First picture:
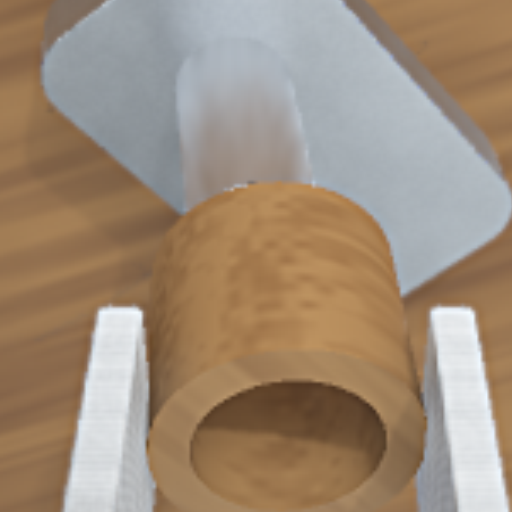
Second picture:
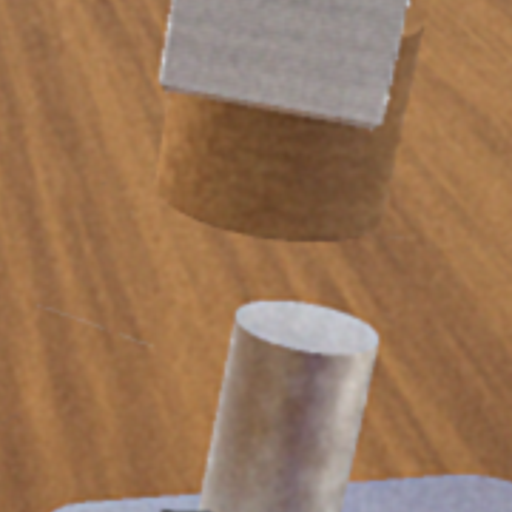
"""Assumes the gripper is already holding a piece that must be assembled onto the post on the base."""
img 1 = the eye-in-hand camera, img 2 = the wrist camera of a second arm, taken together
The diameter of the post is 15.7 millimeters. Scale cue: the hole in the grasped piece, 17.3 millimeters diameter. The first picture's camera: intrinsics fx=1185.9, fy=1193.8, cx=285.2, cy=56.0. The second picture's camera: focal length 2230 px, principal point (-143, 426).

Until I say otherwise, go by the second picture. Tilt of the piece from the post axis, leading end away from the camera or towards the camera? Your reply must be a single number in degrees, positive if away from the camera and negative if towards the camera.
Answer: 3
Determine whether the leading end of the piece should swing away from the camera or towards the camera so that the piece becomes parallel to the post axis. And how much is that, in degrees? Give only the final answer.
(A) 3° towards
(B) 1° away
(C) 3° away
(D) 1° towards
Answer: A
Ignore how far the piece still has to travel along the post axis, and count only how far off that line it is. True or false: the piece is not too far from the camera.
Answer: False
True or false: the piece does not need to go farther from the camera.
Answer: True
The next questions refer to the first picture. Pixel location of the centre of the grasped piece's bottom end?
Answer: (273, 274)
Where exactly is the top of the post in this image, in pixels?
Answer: (256, 235)
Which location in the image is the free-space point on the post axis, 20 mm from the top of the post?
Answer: (277, 370)
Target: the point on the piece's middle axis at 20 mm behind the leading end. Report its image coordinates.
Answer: (287, 433)
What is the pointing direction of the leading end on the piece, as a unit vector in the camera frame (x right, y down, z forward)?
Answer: [-0.07, -0.55, 0.83]
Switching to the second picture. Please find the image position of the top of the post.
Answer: (306, 326)
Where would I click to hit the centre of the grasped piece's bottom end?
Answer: (268, 200)
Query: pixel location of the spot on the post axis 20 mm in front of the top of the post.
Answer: (342, 152)
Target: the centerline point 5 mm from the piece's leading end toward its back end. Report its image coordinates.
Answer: (276, 156)
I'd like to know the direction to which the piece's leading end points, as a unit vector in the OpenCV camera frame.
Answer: [-0.09, 0.89, 0.44]
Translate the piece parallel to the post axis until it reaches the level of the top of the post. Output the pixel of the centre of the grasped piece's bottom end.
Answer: (246, 313)
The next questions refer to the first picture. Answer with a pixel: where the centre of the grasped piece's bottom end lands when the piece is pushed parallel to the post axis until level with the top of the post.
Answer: (259, 190)
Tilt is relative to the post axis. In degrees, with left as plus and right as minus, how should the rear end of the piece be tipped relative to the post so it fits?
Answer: -3°
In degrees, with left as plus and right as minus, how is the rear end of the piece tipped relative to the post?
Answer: +3°
